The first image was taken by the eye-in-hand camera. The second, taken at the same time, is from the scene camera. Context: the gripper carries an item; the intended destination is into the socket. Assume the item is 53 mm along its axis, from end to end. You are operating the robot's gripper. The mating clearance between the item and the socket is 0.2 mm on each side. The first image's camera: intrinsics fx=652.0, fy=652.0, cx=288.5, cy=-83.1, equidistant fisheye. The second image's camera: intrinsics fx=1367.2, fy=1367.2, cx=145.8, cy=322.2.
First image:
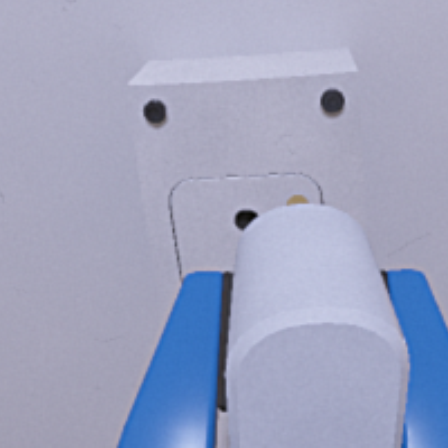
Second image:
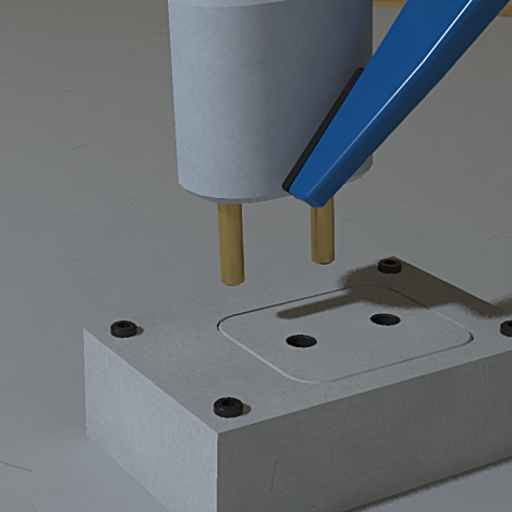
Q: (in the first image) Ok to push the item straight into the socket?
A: No. Tilt the item's rear end 2° left and 3° away from the camera, pivoting on its leading end. Twist it 4° counterclockwise, as seen from its rear end. Shift the item 9.3 mm left and 8.9 mm away from the camera. Then push it straight in.
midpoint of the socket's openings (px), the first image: (251, 258)
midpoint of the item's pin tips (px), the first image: (297, 246)
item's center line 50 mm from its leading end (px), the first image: (316, 408)
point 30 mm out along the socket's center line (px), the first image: (242, 340)
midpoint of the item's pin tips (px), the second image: (278, 271)
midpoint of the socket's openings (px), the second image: (344, 330)
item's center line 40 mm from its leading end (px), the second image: (272, 55)
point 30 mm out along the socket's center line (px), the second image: (352, 173)
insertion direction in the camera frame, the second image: [0.01, 0.91, 0.41]
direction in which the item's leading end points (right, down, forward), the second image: [0.07, 0.92, 0.39]
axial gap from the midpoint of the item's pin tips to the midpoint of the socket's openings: 9.5 mm
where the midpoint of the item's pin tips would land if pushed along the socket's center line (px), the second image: (277, 319)
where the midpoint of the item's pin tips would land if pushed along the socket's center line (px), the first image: (296, 224)
